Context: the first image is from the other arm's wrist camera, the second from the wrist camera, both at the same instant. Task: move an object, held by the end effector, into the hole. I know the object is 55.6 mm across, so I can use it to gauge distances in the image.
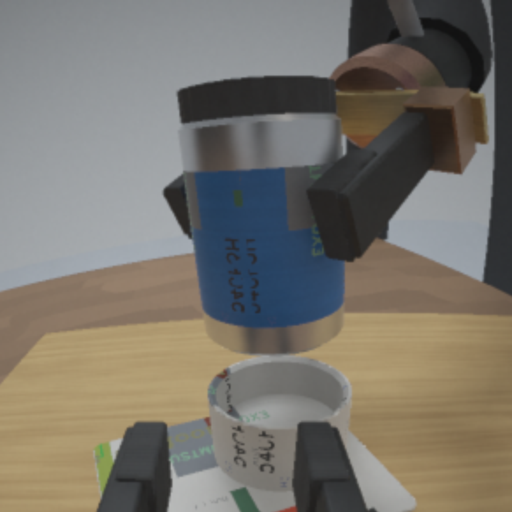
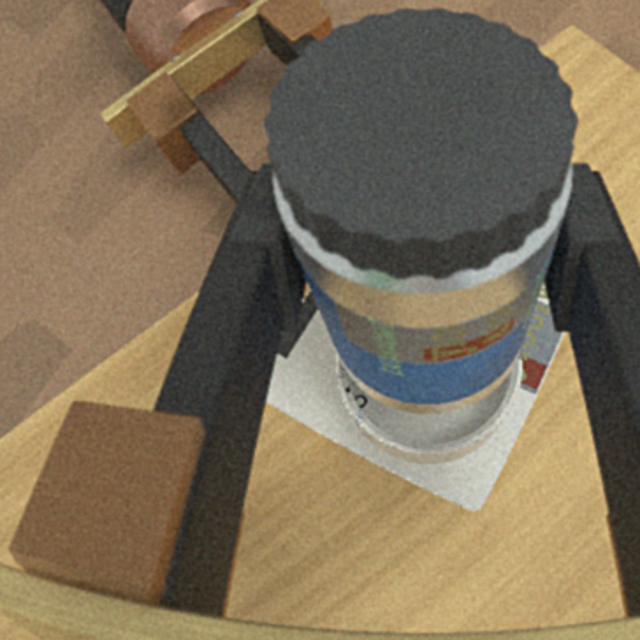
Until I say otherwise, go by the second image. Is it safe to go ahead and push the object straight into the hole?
Not yet. Tilt the object's tail end 4 degrees toward the viewer, pivoting on its leading end. Move the object 3 mm toward the viewer. Then slide it straight in.
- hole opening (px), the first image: [279, 386]
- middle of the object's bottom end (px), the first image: [274, 324]
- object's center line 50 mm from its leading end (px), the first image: [266, 201]
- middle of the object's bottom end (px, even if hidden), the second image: [428, 325]
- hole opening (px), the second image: [429, 361]
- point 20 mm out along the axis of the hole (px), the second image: [429, 344]
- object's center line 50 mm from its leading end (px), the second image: [425, 238]
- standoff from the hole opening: 30 mm
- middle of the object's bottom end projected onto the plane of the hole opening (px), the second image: [428, 353]
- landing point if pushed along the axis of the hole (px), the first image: [276, 389]

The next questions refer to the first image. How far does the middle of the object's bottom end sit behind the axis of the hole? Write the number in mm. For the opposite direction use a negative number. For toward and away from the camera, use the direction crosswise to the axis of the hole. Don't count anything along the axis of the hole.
-2

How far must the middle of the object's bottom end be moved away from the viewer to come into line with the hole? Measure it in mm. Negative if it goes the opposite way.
2

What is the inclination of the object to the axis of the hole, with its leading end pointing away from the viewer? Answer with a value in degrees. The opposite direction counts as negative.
4

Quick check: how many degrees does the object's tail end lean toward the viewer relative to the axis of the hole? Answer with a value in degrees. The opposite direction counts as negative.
4
